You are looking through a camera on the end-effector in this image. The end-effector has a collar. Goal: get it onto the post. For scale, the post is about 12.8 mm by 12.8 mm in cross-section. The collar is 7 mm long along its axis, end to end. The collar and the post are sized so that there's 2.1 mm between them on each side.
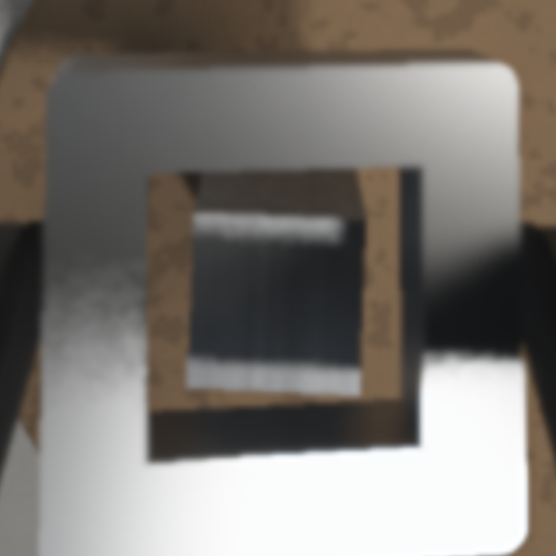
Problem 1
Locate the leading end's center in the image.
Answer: (274, 272)
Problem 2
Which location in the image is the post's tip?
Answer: (276, 303)
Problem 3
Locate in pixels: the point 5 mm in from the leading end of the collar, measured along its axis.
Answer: (282, 299)
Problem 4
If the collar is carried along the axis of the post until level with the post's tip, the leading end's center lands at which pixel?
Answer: (275, 228)
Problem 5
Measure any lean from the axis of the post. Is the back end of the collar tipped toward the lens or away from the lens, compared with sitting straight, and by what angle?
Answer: Toward the lens, 4.1°
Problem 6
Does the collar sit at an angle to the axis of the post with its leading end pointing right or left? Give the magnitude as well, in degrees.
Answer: left, 6.3°
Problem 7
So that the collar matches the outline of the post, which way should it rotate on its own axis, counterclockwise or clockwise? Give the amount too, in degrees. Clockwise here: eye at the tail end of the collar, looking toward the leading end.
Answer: clockwise, 2.3°
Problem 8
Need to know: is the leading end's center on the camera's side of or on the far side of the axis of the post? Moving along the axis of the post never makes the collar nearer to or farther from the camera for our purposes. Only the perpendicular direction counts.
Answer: camera's side
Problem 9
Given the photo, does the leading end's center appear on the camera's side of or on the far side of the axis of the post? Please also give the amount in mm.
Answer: camera's side, 5.6 mm
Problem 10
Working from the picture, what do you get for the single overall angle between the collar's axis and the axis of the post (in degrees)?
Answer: 7.5°
